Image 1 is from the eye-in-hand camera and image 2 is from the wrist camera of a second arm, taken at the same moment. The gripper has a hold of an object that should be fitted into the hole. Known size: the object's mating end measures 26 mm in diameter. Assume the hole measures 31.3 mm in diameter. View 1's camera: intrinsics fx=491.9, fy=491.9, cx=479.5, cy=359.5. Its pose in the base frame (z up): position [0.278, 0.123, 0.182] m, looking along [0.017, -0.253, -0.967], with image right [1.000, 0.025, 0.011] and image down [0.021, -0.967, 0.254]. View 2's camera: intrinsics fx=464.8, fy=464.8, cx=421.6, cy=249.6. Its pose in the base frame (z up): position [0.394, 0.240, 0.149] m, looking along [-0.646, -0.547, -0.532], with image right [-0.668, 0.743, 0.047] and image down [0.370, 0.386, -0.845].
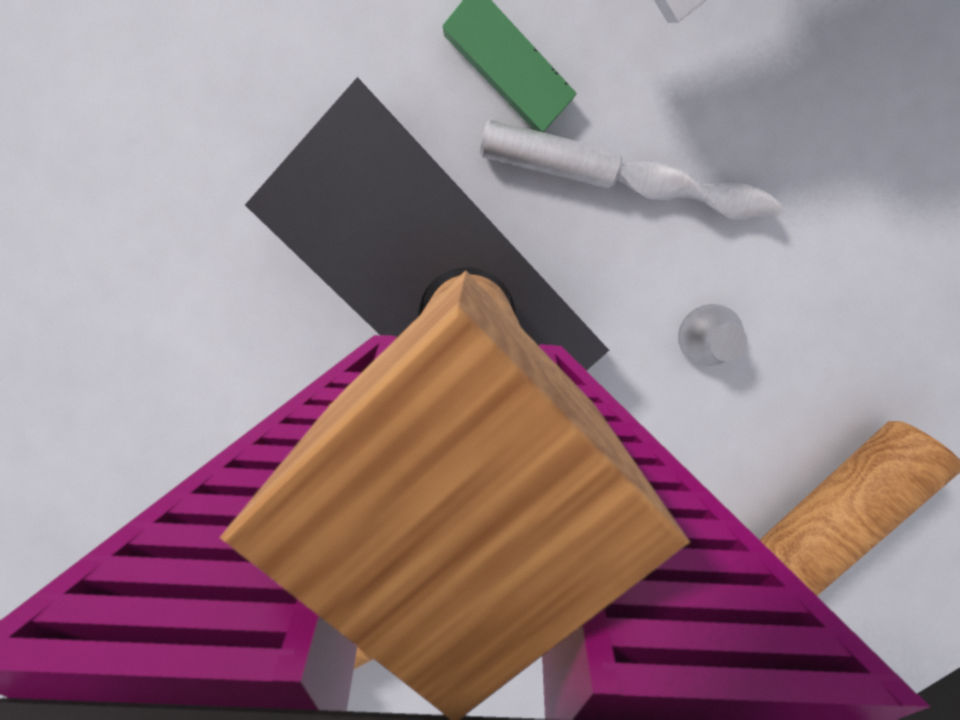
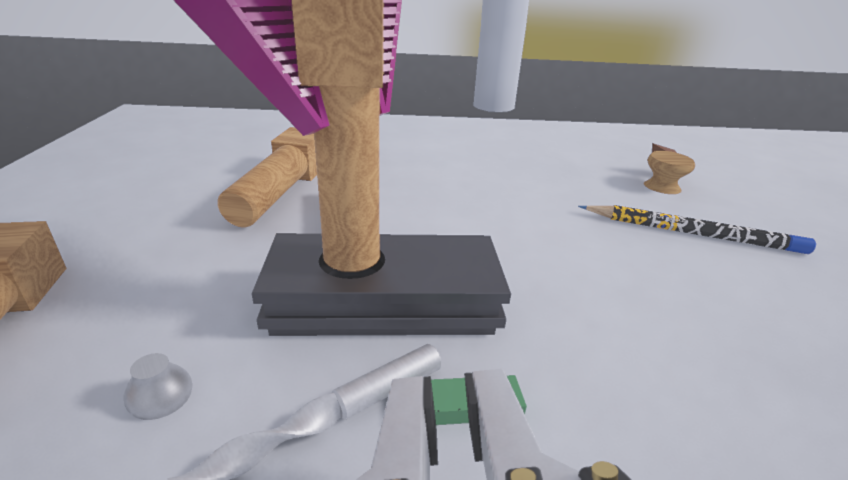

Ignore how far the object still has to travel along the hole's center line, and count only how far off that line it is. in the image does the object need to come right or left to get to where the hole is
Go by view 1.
left
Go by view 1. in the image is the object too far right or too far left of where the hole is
too far right
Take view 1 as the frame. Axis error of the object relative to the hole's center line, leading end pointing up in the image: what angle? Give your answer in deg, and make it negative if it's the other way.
0
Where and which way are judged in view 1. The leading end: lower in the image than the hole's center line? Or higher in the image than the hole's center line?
higher
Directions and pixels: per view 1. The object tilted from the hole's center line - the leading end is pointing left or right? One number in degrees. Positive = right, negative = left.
0
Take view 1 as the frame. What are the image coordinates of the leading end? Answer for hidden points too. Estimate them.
[469, 315]
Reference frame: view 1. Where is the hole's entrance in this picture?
[467, 317]
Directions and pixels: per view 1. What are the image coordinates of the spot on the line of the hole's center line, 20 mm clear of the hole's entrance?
[466, 329]
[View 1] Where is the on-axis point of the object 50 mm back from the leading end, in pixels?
[467, 353]
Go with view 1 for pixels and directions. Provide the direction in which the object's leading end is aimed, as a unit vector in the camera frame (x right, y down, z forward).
[-0.01, -0.25, 0.97]
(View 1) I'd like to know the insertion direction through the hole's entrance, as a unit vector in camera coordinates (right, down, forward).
[-0.01, -0.25, 0.97]
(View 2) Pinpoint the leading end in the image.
[351, 258]
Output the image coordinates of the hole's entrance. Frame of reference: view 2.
[352, 259]
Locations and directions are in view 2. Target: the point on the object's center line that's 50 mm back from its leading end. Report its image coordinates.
[347, 157]
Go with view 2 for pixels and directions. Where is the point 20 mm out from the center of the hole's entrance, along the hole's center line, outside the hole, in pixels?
[350, 222]
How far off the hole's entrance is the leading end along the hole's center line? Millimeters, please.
1.1 mm
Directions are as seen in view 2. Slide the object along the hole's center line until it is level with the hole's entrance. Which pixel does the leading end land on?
[351, 260]
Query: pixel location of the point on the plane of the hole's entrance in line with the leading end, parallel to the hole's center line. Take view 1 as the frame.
[469, 314]
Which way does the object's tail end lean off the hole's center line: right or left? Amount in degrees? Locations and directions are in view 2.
0°
